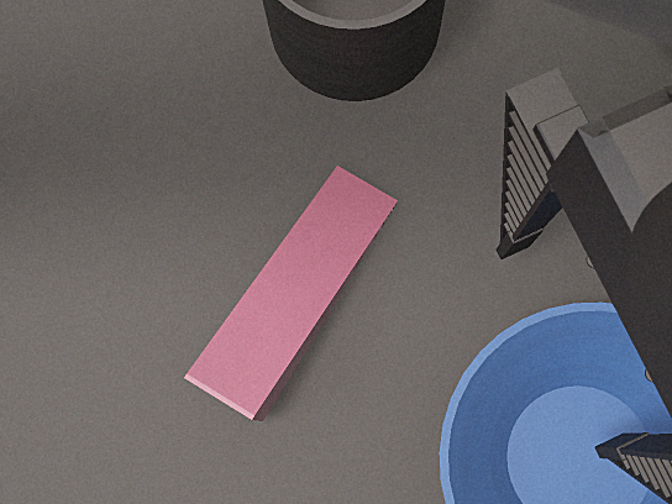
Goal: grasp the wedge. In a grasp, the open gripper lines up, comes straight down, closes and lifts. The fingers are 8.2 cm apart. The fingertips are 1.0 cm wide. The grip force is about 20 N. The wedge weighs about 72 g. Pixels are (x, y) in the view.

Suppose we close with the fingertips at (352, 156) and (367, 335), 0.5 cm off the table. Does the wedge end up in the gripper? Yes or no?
No
